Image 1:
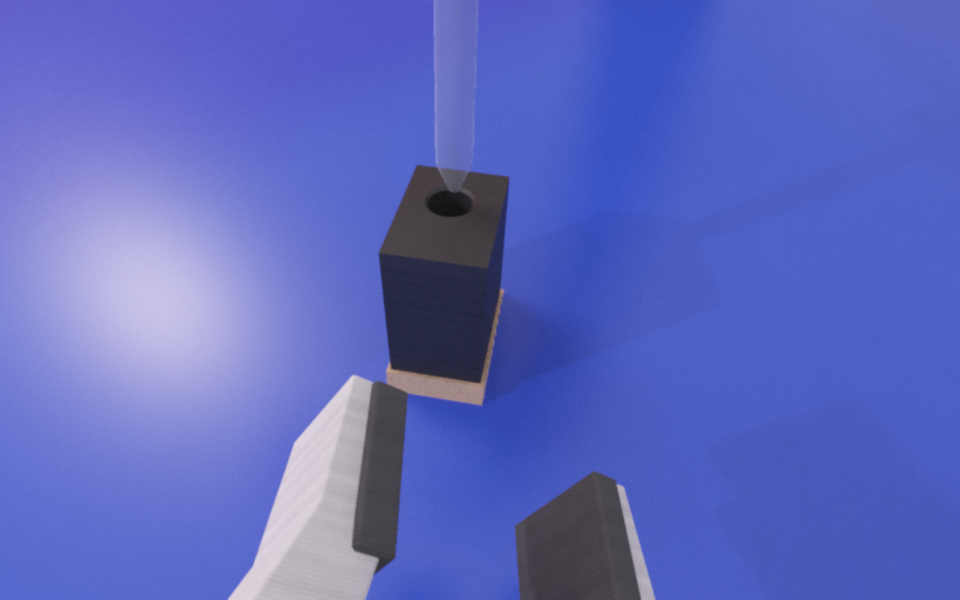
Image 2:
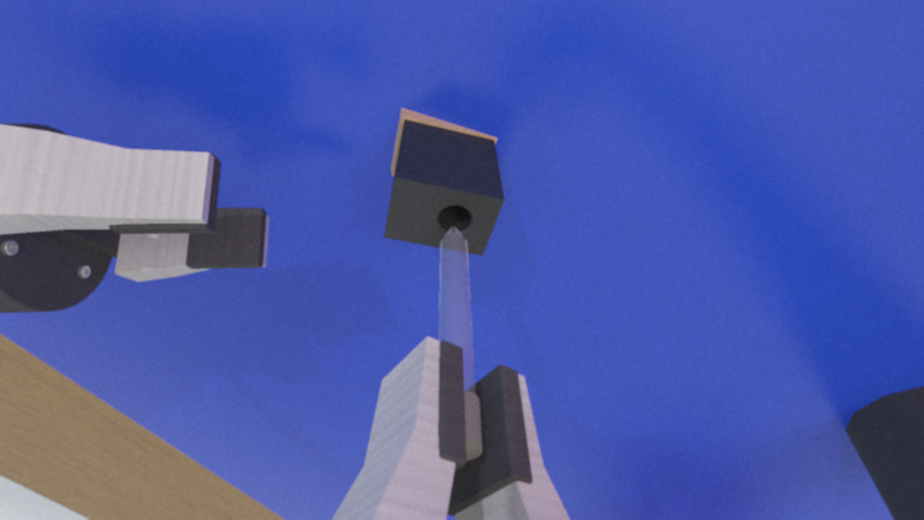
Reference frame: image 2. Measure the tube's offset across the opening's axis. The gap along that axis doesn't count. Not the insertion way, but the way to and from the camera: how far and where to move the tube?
1 mm closer to the camera
